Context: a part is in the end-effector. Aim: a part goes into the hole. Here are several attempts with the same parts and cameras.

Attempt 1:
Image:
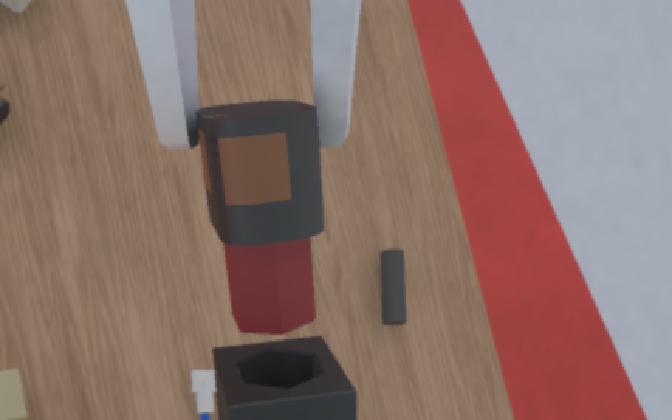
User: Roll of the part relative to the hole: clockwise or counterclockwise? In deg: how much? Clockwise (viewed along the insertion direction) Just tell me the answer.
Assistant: counterclockwise, 1°
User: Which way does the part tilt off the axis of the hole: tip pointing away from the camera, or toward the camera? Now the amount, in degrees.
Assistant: toward, 1°
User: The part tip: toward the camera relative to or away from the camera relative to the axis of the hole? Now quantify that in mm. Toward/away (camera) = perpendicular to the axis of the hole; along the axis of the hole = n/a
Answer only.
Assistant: away, 3.7 mm
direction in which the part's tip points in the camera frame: [0.08, 0.90, 0.43]

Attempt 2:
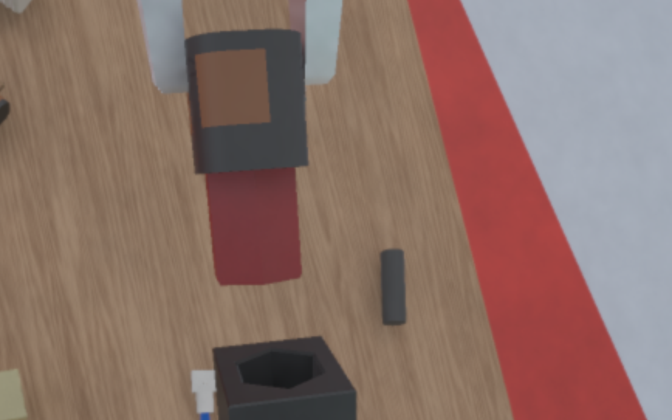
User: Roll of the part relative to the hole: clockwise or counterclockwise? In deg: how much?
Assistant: clockwise, 2°
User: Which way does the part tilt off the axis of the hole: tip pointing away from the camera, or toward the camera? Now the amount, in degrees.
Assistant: toward, 11°
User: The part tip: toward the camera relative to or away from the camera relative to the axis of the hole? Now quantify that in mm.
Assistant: toward, 1.8 mm
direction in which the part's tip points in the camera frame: [0.07, 0.96, 0.27]
